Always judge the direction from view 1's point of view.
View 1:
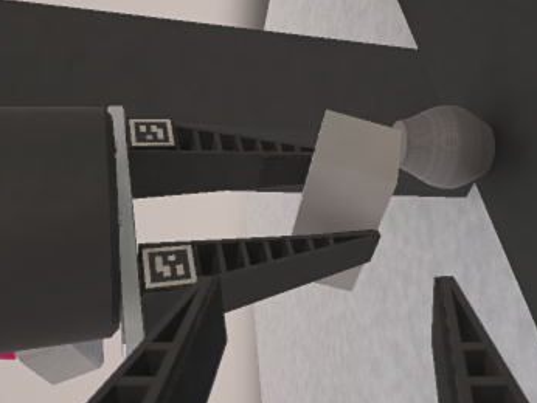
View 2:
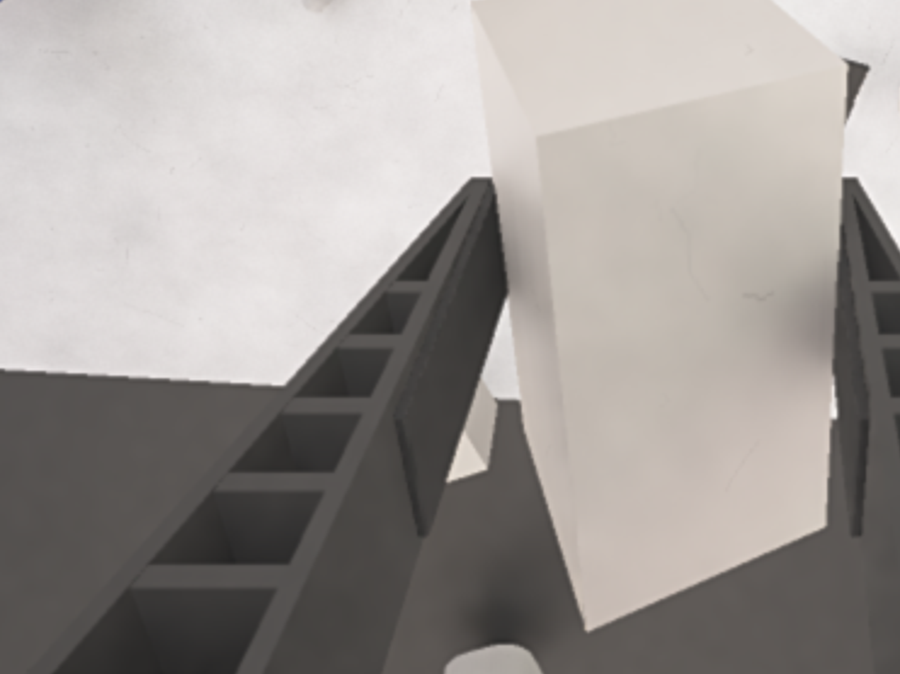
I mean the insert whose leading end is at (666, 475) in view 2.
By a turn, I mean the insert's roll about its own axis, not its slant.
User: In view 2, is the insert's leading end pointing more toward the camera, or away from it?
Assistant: away
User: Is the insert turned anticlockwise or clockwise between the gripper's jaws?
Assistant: clockwise
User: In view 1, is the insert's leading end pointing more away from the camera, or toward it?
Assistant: toward
